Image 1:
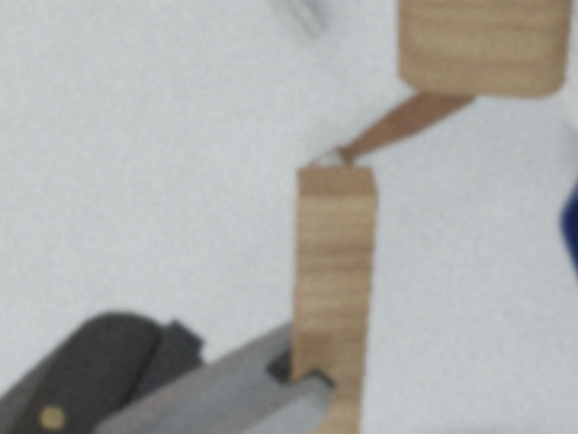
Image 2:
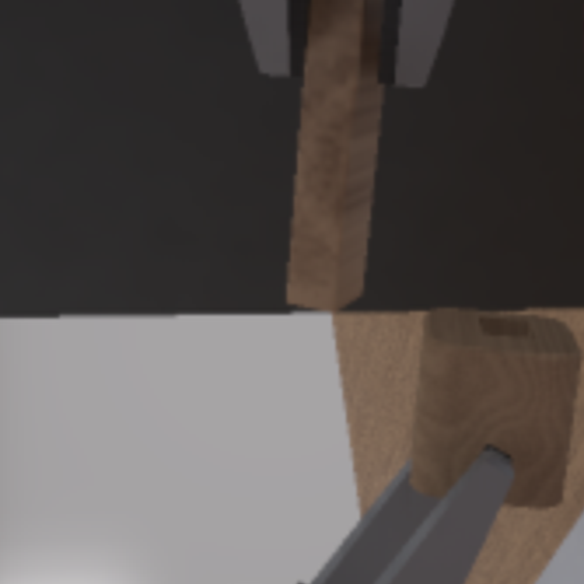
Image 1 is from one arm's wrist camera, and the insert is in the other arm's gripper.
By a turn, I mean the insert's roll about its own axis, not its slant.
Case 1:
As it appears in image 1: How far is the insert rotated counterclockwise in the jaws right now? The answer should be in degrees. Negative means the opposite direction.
19

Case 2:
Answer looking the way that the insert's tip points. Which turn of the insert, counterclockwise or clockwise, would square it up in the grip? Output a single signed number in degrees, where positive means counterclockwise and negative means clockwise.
19

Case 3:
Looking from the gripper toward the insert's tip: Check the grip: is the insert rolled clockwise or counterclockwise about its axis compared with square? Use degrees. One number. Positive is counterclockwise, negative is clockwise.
-19
